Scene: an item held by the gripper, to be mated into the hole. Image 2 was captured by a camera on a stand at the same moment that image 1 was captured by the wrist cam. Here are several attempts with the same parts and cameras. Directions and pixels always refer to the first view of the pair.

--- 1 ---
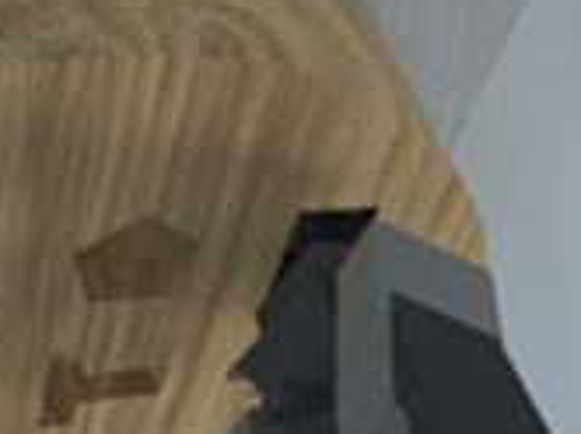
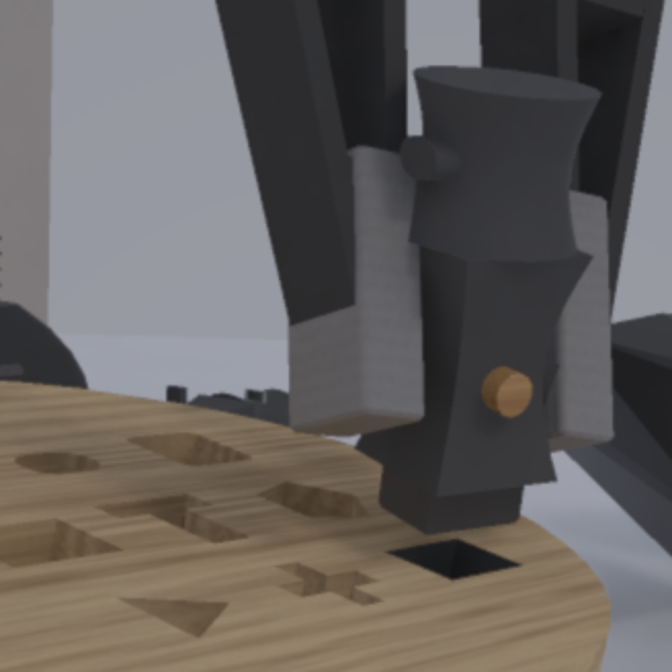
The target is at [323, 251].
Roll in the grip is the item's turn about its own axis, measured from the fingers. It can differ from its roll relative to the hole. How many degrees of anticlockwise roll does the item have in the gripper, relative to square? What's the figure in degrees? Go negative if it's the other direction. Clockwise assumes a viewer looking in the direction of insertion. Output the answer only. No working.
0
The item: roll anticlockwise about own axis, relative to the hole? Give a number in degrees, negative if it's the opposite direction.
-15
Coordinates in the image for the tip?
[317, 279]
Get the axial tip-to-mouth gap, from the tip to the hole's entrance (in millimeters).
4.7

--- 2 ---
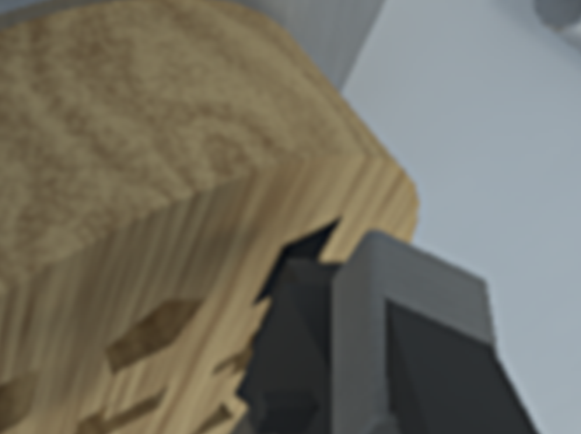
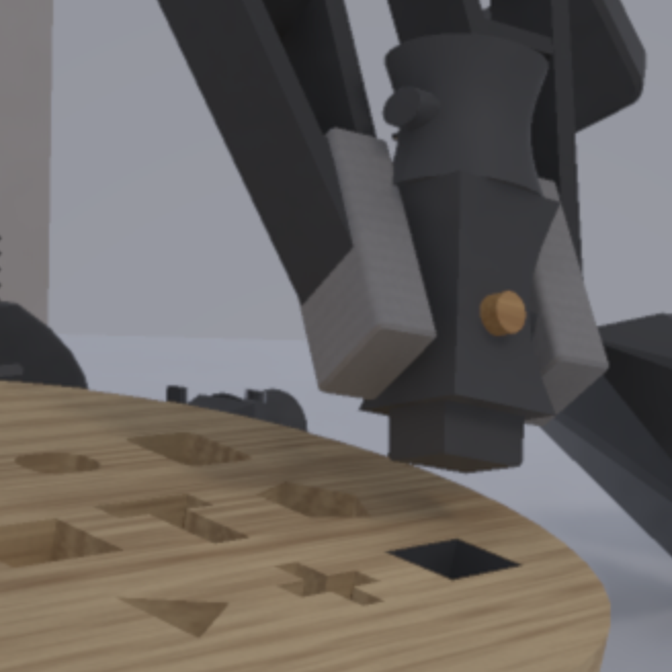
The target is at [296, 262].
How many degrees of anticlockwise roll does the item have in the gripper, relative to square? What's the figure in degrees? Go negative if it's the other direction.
8
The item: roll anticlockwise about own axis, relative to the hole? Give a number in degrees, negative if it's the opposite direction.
-10
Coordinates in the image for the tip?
[304, 301]
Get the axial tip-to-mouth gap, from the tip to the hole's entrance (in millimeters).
8.5

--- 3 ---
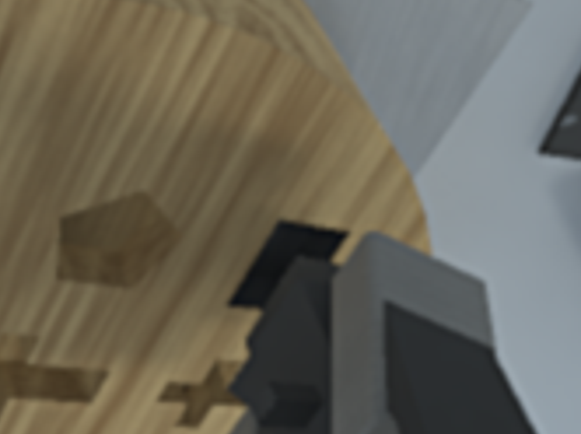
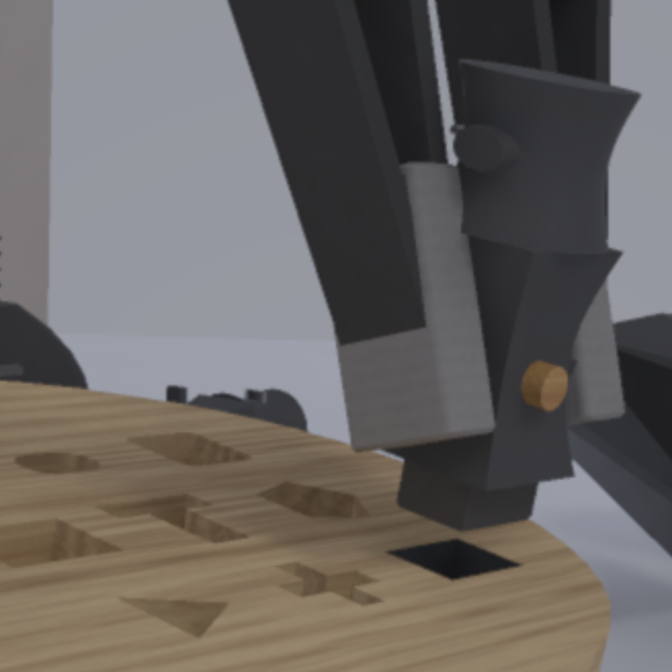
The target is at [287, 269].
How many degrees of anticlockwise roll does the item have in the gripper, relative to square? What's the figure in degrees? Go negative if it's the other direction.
0
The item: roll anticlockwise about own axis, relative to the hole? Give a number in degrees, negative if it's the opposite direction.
0
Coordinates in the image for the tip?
[304, 302]
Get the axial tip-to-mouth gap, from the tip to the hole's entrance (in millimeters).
5.8
